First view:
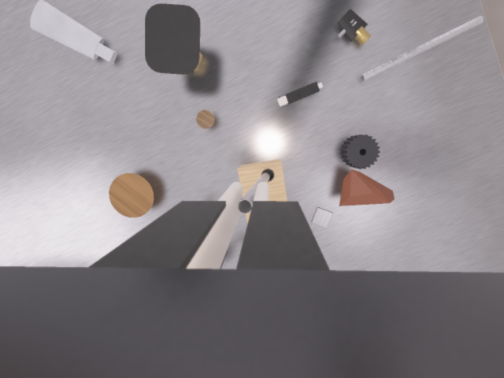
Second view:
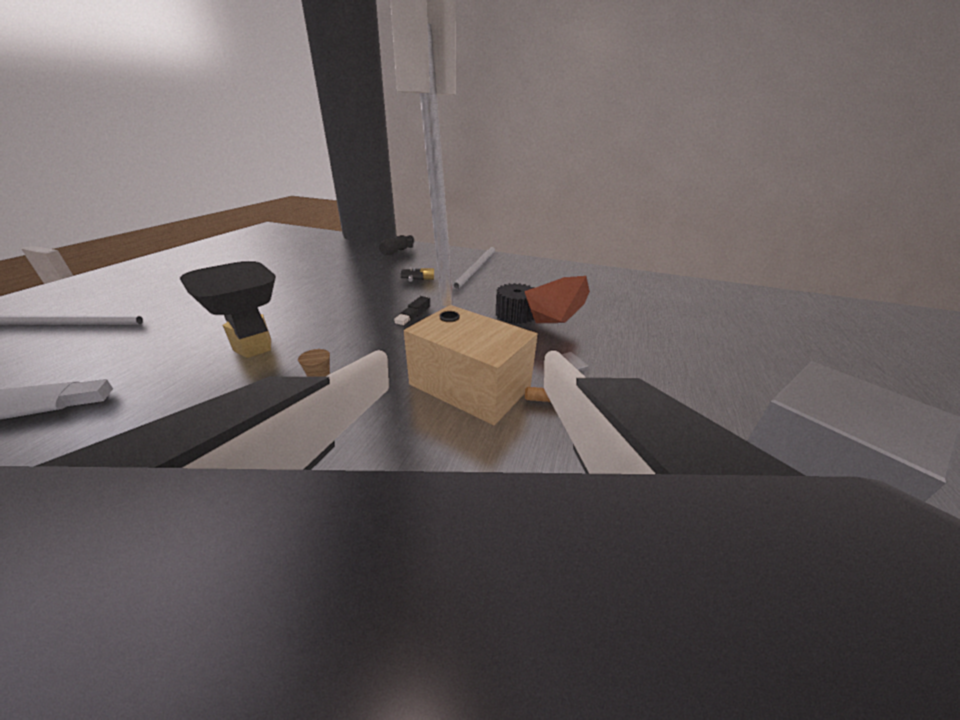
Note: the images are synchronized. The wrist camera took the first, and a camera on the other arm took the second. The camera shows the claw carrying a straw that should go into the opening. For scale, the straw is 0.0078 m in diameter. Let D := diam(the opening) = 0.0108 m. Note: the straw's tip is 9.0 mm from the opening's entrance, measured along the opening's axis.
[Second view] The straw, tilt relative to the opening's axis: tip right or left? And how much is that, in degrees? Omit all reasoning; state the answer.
3° right

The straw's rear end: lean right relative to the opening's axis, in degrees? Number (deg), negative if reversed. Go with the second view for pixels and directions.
-3

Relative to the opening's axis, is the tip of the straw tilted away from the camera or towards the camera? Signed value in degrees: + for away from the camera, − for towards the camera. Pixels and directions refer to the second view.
2

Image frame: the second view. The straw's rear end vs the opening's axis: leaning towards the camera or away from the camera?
Towards

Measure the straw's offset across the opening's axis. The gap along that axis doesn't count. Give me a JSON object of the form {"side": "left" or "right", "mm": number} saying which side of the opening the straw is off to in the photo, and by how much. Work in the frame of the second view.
{"side": "left", "mm": 1}
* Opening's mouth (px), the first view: (267,175)
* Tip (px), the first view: (265,176)
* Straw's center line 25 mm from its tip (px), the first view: (263,180)
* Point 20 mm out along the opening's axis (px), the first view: (267,177)
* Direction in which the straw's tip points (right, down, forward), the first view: [0.10, -0.16, 0.98]
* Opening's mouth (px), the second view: (449,314)
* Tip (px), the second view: (447,303)
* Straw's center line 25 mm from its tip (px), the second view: (443,264)
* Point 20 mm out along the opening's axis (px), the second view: (448,285)
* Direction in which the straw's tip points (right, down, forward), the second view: [0.03, 0.81, 0.59]
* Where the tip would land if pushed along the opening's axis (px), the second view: (447,316)
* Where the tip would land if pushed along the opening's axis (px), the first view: (265,175)

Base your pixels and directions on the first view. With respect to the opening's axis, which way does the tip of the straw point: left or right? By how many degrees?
4° right

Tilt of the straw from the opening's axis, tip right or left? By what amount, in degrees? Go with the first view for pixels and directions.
4° right
